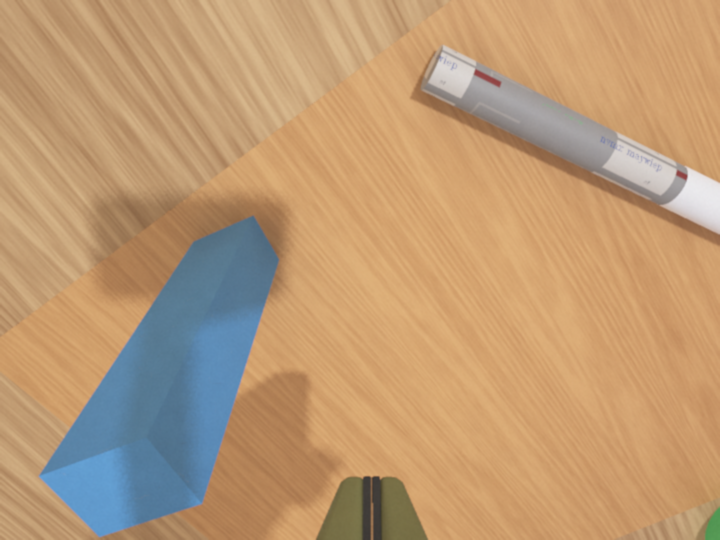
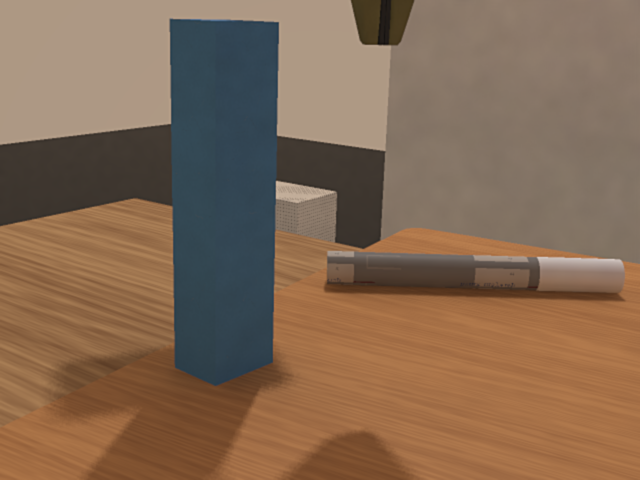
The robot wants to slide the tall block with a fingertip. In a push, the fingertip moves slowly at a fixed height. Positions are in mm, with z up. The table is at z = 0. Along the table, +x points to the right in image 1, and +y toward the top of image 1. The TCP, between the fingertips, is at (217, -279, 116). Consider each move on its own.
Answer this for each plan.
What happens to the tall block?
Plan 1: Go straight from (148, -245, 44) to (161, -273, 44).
It starts to tip over.
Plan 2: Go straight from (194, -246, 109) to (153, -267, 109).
It starts to tip over.
